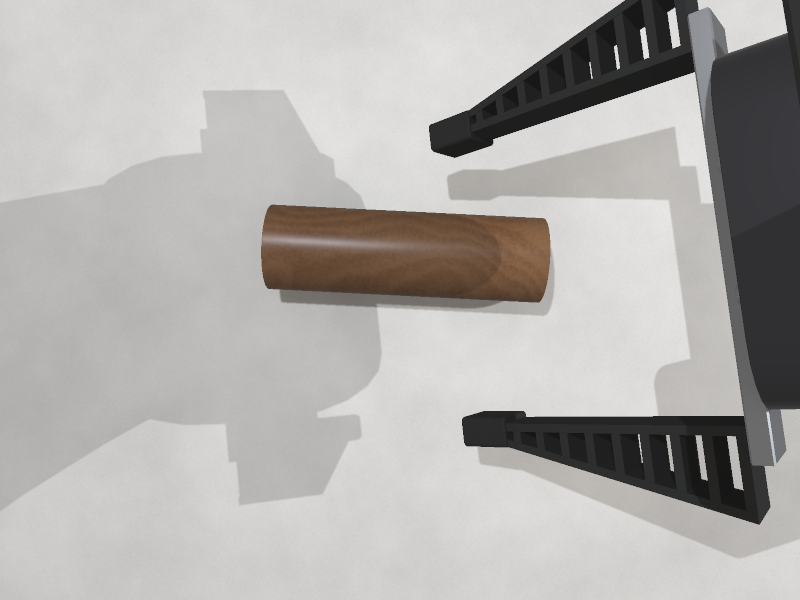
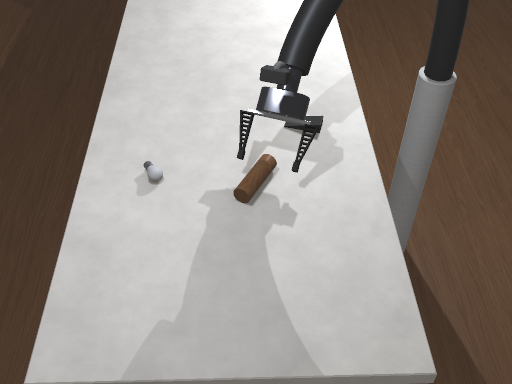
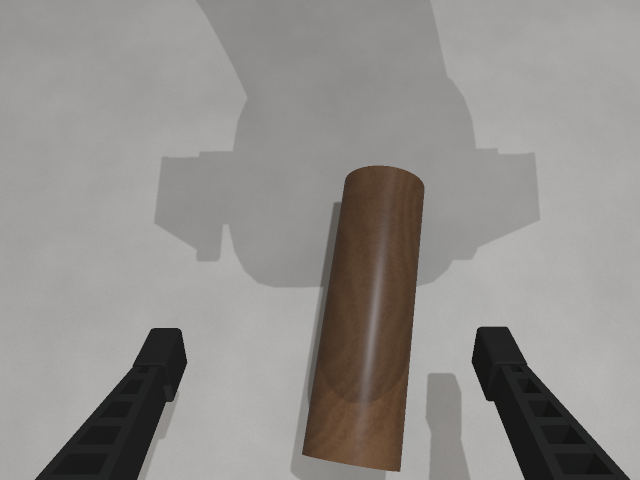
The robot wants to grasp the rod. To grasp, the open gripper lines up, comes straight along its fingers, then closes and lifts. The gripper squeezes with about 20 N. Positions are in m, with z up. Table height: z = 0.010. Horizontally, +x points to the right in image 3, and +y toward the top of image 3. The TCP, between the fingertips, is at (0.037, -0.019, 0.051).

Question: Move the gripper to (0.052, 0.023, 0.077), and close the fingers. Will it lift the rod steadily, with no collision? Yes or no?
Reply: No

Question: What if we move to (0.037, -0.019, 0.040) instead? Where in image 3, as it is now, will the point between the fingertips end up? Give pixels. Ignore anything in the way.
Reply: (328, 350)

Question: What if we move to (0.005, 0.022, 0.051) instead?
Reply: (244, 236)

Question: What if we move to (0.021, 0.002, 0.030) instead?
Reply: (289, 302)

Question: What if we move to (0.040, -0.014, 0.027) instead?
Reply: (335, 344)

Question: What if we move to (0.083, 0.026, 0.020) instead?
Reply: (433, 254)
